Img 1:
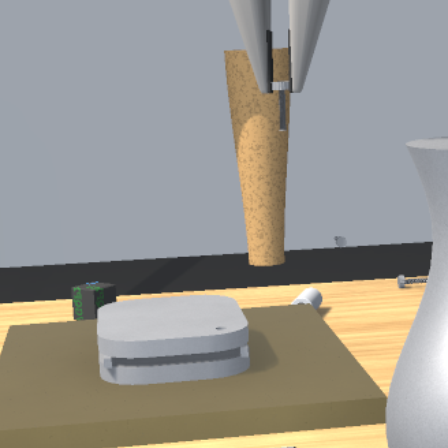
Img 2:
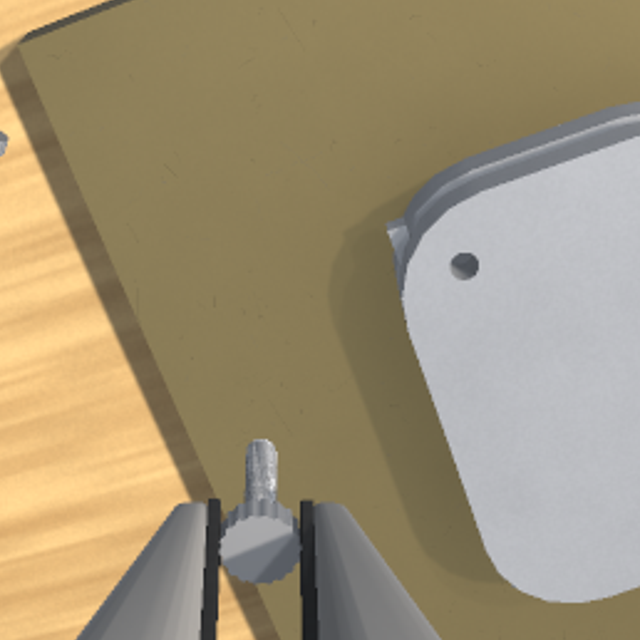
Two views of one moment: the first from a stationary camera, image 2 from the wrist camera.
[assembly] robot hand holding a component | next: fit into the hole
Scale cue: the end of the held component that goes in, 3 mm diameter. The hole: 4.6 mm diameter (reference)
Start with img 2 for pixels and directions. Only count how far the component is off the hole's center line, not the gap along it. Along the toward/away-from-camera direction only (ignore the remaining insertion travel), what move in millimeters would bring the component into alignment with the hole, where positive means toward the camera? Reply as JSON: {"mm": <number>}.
{"mm": -17.3}
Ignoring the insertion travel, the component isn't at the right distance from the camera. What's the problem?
It's too close to the camera.
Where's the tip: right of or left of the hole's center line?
Left
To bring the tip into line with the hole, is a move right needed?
Yes
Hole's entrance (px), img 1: [221, 328]
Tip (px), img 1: [283, 130]
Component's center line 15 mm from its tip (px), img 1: [281, 89]
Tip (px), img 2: [261, 451]
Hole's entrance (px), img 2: [464, 266]
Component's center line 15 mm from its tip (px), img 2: [260, 532]
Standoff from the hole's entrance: 78.6 mm
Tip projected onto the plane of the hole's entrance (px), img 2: [262, 196]
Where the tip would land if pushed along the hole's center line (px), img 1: [291, 336]
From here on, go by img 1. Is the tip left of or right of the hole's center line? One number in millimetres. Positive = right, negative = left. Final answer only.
27.3
